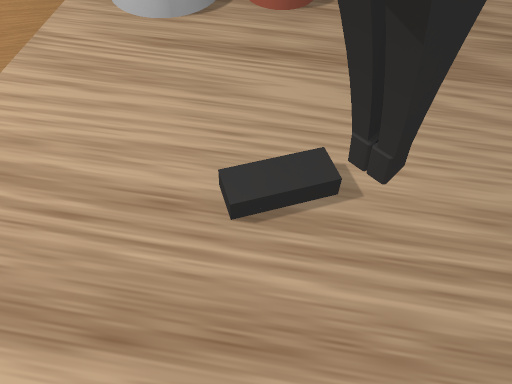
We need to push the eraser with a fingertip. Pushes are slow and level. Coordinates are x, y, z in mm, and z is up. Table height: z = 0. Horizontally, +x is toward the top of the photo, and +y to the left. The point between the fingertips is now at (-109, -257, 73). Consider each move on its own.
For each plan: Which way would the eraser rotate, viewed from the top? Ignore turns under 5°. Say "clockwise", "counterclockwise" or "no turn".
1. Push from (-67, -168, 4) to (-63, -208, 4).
no turn
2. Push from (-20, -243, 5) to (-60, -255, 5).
clockwise
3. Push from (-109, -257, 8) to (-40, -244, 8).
counterclockwise
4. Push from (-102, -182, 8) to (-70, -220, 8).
no turn
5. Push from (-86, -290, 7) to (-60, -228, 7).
counterclockwise
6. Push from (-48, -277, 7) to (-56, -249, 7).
no turn
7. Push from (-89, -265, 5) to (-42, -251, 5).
counterclockwise
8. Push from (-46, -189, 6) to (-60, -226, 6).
counterclockwise
